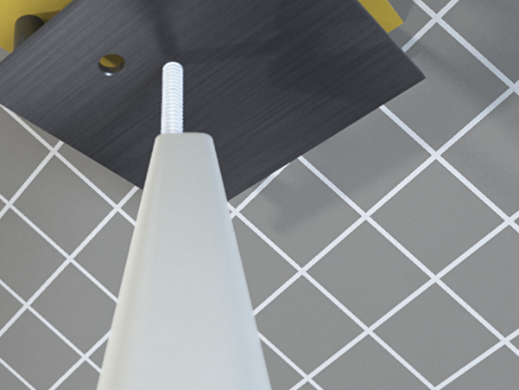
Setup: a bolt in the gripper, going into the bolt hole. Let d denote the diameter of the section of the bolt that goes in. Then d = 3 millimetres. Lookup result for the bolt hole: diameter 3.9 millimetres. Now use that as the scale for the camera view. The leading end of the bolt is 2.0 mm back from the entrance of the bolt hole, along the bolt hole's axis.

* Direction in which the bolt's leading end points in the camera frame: [0.00, -0.69, 0.72]
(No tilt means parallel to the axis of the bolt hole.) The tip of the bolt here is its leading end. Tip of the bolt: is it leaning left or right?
Right.
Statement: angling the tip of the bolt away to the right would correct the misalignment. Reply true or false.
false
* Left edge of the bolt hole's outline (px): (98, 66)
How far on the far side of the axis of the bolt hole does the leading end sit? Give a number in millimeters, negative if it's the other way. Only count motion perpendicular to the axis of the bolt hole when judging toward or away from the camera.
+1
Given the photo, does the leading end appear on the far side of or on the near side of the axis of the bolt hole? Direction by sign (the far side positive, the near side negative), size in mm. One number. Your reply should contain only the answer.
+1
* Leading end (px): (172, 68)
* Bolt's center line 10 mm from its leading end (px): (172, 117)
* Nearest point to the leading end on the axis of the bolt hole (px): (112, 73)
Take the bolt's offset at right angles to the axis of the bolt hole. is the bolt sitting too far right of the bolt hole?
yes
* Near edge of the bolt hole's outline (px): (110, 55)
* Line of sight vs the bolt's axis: 42°
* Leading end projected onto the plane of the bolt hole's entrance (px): (171, 60)
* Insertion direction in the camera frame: [-0.13, -0.68, 0.72]
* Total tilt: 7°
